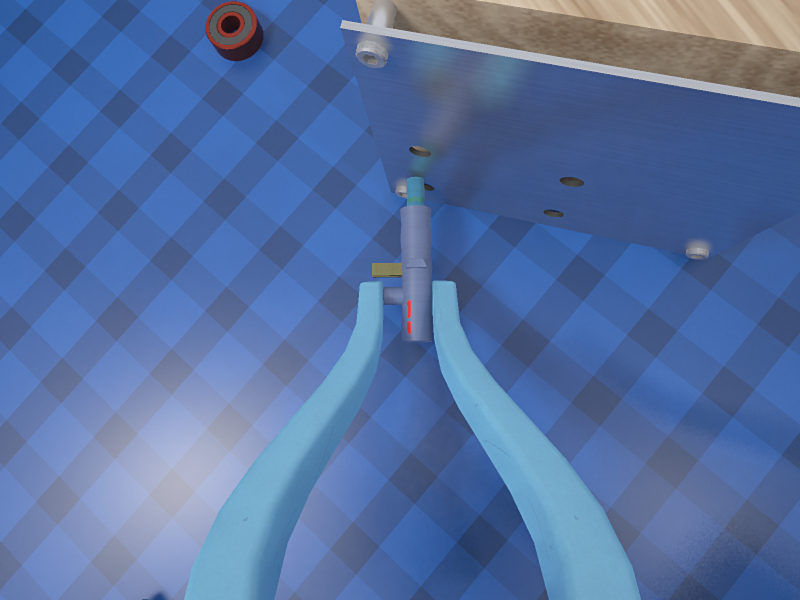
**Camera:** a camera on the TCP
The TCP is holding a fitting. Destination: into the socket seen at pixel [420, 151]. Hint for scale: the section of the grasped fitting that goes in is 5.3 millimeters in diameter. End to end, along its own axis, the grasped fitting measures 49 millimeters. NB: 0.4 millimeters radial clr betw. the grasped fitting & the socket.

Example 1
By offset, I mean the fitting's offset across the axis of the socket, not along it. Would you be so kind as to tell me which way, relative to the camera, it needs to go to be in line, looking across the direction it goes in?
Toward the camera
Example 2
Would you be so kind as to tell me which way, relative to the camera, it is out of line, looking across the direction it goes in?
Away from the camera
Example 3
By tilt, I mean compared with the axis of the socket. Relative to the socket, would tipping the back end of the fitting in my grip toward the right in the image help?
No
